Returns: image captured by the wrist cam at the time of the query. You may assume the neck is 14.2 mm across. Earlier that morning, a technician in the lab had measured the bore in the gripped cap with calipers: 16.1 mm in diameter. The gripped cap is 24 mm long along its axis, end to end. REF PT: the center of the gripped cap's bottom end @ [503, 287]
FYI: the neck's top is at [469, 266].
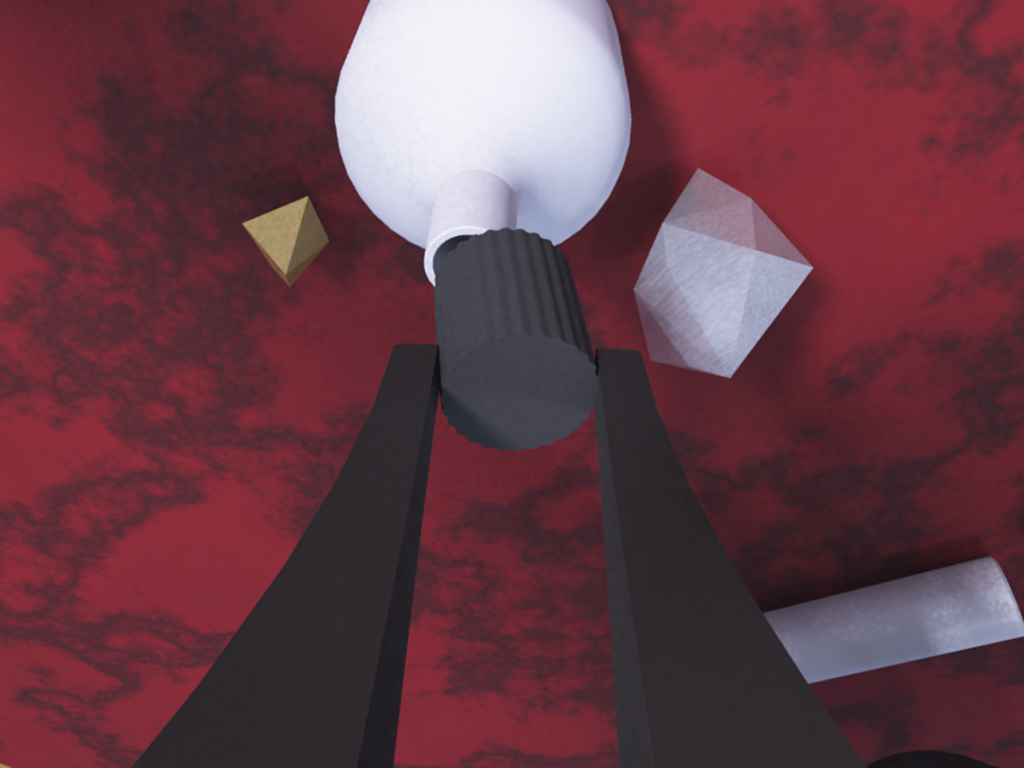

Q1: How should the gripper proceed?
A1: Swing the gripped cap's tail end 7° left, pivoting on its leading end. Shift the gripped cap 5.4 mm left. Then push it straight on.
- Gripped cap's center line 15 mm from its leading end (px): [513, 352]
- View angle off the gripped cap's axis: 37°
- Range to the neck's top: 13.5 cm
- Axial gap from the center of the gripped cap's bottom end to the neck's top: 5.5 mm
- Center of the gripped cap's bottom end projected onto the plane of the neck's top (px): [504, 266]
